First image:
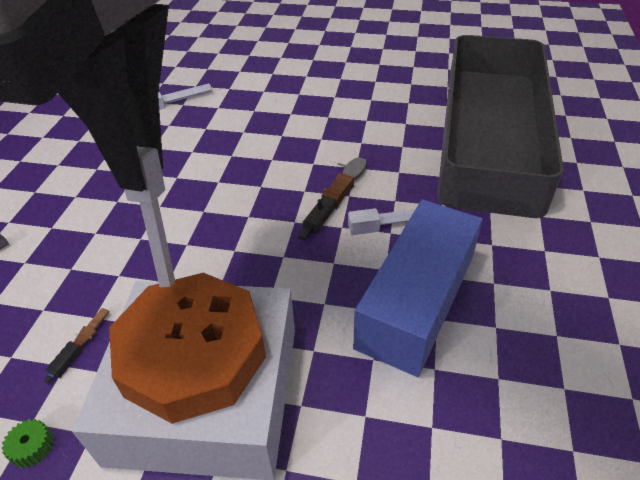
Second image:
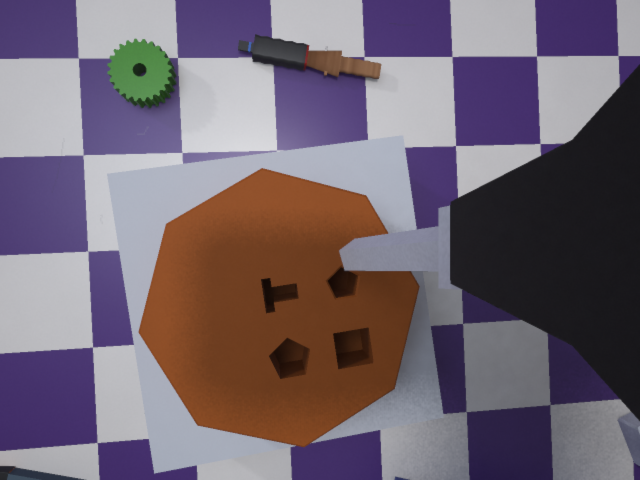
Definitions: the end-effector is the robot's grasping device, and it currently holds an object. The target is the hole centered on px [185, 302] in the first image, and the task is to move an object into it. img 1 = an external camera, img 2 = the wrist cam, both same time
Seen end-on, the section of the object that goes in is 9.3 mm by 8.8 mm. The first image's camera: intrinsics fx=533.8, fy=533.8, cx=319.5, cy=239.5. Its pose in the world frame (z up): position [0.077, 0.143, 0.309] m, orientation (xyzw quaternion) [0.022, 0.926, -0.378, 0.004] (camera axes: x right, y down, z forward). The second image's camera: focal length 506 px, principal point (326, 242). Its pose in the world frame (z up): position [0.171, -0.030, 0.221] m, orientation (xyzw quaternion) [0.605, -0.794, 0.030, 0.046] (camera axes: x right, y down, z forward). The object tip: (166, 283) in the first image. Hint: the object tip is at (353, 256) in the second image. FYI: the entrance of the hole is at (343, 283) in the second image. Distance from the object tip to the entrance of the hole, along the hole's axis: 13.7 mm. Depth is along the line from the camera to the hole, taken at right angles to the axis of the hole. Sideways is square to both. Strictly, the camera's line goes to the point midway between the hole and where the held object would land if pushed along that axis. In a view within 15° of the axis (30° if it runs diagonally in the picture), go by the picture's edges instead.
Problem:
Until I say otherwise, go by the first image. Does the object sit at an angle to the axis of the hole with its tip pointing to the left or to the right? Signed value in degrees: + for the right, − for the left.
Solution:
-5
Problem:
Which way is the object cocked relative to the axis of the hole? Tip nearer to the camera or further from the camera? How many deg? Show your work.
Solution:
If it were straight, the object would be seen about 43° from end-on
It's seen about 55° from end-on
Its back end leans 55 - 43 = 12° further from the camera, so its tip points nearer to the camera
Answer: 12° nearer
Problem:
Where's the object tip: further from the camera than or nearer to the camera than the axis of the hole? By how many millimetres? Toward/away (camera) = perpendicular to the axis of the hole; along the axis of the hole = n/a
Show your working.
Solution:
Tip at (166, 283), hole at (185, 302)
Gap along the axis ≈ 13.7 mm
Pushed straight in, it lands at (172, 298)
Its miss has a component of 7.8 px further from the camera
Scale that way ≈ 1.32 px/mm
Offset = 7.8 / 1.32 = 5.9 mm
Answer: 5.9 mm further
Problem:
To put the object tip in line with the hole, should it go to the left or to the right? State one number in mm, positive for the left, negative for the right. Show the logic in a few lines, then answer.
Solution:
Tip at (166, 283), hole at (185, 302)
Gap along the axis ≈ 13.7 mm
Pushed straight in, it lands at (172, 298)
Its miss has a component of 11.7 px to the left
Scale that way ≈ 1.82 px/mm
Offset = 11.7 / 1.82 = 6.4 mm
Answer: -6.4
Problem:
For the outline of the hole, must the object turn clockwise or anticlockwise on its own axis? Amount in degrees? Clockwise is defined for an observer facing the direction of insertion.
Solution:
10° anticlockwise
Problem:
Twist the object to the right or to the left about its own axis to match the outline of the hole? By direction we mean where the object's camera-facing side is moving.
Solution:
right
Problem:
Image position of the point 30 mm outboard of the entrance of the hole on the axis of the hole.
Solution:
(174, 267)
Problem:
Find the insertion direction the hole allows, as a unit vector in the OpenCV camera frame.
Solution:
[0.02, 0.70, 0.71]
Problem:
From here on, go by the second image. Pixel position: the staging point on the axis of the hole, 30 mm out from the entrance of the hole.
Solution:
(361, 294)
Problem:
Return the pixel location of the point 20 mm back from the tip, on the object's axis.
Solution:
(385, 254)
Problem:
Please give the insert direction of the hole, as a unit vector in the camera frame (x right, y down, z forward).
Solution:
[-0.11, -0.01, 0.99]
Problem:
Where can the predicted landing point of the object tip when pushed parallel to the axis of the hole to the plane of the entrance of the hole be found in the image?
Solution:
(346, 254)
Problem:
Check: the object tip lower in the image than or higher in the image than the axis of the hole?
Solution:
higher
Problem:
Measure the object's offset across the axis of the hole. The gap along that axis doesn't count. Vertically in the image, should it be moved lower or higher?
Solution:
Lower
